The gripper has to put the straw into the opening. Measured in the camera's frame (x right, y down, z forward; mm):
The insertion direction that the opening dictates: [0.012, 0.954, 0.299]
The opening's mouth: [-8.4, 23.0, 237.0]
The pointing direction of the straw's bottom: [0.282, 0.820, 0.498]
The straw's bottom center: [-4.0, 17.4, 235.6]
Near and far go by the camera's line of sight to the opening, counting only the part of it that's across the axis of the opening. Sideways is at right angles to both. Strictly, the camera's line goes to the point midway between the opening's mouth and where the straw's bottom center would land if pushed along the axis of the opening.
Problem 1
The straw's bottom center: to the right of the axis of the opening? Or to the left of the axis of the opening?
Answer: right
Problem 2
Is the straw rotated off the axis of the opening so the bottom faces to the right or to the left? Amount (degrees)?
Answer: 16° right
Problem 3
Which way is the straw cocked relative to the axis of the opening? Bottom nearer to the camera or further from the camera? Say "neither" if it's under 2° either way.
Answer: further
